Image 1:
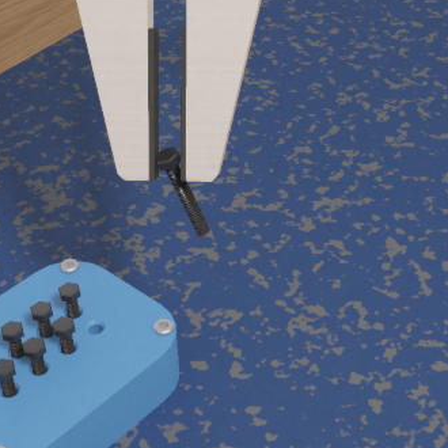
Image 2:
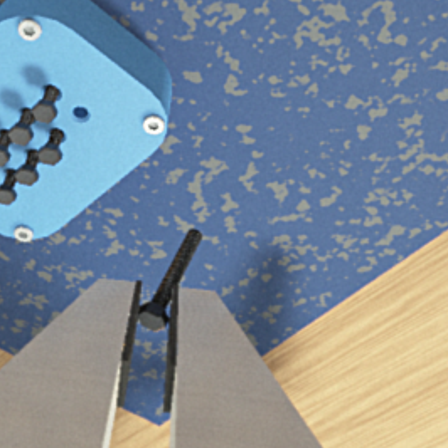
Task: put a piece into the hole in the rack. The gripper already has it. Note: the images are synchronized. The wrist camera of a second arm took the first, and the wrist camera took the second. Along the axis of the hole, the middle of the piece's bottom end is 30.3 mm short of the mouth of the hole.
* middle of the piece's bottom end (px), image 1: [203, 231]
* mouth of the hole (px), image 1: [95, 327]
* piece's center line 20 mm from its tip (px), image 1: [167, 156]
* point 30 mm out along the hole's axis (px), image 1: [78, 226]
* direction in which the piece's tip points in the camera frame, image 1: [0.36, 0.69, 0.63]
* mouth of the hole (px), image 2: [79, 114]
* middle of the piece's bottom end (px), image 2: [195, 233]
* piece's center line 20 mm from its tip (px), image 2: [151, 318]
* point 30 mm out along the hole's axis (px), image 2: [50, 211]
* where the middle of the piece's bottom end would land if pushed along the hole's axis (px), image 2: [201, 132]
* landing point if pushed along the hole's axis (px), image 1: [208, 335]
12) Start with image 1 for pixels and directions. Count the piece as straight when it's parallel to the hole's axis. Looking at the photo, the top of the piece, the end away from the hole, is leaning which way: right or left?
left
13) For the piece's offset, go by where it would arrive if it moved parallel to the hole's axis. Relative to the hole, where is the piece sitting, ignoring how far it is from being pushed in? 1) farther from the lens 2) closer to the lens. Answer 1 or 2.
2
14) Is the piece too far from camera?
No
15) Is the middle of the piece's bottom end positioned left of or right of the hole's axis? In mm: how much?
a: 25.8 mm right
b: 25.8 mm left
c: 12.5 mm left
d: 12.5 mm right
a
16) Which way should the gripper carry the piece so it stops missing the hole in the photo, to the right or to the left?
It should carry it to the left.
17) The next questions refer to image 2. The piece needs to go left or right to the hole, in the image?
Left
